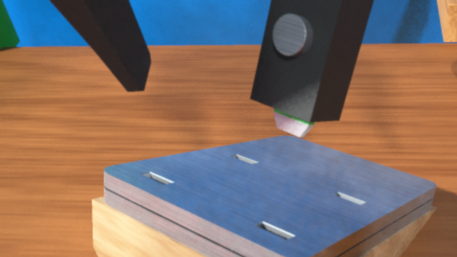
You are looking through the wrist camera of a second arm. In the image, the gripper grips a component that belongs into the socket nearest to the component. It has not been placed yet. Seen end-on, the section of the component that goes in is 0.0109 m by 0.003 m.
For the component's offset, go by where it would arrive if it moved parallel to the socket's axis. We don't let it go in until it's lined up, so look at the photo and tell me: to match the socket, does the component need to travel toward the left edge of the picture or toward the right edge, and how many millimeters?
Toward the left edge, 0.6 mm
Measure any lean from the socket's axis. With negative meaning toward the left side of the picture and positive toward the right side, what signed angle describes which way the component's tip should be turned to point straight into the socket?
+6.2°
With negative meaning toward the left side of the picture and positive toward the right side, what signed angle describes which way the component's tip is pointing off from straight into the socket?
-6.2°
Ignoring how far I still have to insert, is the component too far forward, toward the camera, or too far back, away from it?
It's too far forward.
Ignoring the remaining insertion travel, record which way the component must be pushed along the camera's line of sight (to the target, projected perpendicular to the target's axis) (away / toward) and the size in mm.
Away, 2.0 mm
